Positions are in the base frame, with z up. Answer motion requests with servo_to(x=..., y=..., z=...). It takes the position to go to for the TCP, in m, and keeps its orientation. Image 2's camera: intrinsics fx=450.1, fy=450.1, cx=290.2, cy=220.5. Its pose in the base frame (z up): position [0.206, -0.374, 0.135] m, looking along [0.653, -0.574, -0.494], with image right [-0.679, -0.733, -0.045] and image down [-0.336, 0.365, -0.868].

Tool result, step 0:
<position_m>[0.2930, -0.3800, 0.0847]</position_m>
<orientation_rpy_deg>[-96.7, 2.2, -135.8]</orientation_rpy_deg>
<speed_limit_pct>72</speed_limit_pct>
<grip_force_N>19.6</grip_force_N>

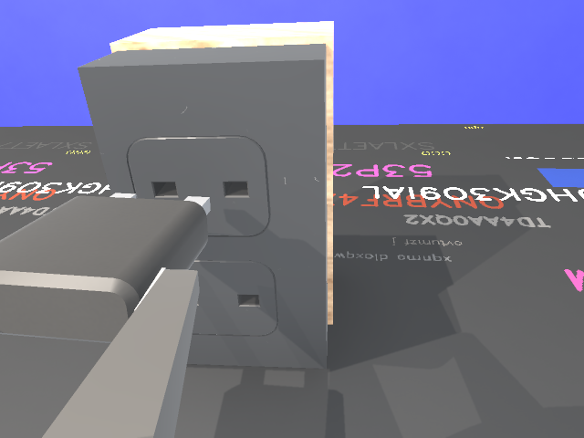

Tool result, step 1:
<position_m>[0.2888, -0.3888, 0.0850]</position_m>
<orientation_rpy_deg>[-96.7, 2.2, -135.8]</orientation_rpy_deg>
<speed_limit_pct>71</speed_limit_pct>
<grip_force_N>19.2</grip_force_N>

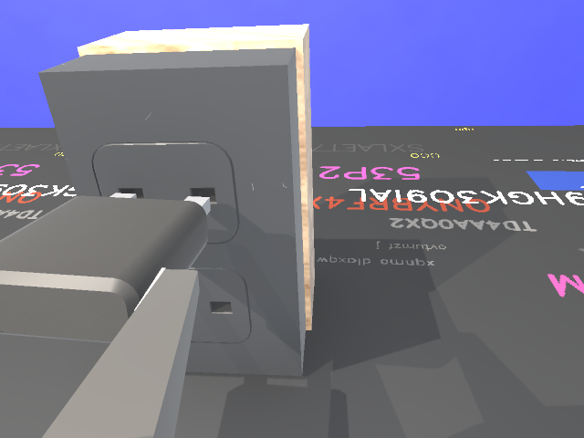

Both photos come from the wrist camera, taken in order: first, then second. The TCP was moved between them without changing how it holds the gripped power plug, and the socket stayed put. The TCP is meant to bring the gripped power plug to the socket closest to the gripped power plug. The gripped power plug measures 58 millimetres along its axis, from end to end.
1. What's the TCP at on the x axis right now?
0.2888

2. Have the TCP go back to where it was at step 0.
servo_to(x=0.2930, y=-0.3800, z=0.0847)

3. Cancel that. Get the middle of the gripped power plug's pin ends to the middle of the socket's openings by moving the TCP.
servo_to(x=0.2909, y=-0.3914, z=0.0849)
